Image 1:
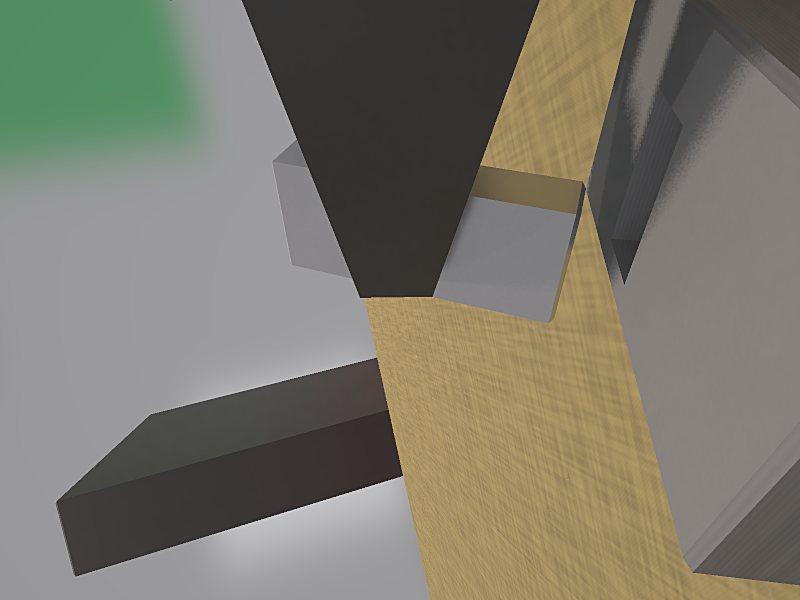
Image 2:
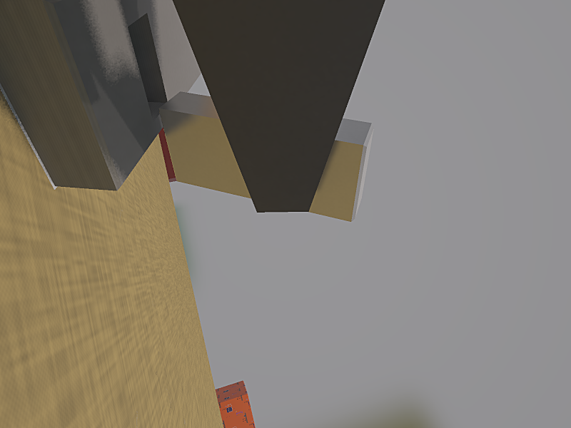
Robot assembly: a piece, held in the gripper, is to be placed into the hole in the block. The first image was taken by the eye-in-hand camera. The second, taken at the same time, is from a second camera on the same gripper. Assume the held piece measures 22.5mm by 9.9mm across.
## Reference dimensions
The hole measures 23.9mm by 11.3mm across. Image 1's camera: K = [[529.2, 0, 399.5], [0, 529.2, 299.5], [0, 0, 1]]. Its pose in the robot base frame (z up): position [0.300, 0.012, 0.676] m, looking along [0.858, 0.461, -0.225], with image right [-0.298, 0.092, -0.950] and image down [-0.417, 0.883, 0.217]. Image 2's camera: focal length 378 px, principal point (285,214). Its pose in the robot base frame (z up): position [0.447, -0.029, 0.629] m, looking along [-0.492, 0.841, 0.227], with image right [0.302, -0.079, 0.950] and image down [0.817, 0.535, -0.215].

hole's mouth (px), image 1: (640,192)
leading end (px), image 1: (569,256)
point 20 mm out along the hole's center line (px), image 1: (493,184)
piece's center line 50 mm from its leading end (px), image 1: (300,204)
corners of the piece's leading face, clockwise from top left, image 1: (586,188), (580,216), (554,318), (560,288)
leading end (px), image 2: (176,137)
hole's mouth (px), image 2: (150,69)
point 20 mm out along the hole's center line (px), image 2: (226,72)
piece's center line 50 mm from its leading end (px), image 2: (356,173)
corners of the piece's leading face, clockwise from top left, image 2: (158,109), (176,94), (190,161), (175,177)
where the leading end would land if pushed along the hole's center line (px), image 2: (156,136)
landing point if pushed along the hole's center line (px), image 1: (603,258)

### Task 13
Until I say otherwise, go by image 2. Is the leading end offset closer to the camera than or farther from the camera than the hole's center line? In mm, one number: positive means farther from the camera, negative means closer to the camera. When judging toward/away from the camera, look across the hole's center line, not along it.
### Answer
2

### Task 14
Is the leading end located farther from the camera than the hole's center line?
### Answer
yes

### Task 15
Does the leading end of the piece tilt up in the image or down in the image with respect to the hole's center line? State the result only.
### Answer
up

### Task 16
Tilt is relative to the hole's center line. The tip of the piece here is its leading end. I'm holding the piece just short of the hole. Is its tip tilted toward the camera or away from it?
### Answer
Away from the camera.

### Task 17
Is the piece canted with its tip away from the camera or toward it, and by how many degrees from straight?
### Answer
Tip away from the camera, 11°

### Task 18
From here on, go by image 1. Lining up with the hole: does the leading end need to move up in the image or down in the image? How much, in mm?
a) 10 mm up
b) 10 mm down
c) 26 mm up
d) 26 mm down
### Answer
a
